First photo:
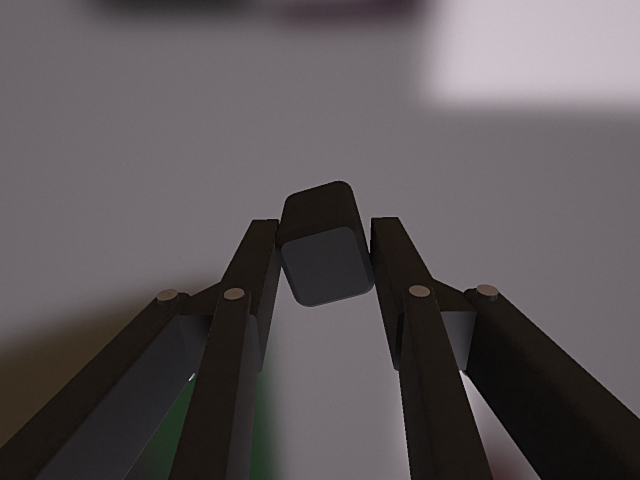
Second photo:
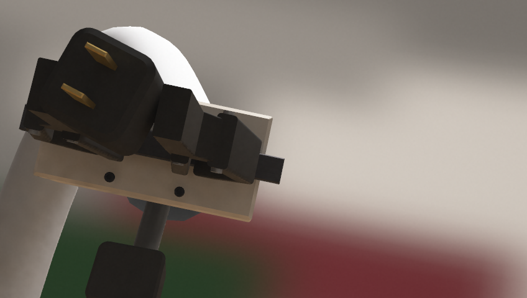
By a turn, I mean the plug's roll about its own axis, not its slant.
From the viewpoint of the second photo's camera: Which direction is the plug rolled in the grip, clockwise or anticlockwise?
clockwise

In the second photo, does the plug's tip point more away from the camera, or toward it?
toward
